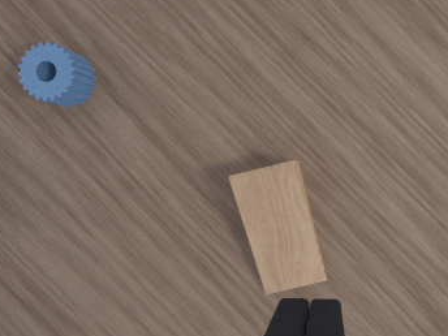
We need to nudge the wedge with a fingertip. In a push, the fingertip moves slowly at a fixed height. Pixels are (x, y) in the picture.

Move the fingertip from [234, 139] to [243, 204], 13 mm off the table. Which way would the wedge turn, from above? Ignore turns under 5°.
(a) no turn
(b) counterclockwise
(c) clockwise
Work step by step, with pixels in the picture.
In the picture, it goes mostly down.
The center of mass is at [276, 213].
The push's line passes left of the center of mass.
Pushing down, left of the center of mass, turns it counterclockwise.
Answer: b
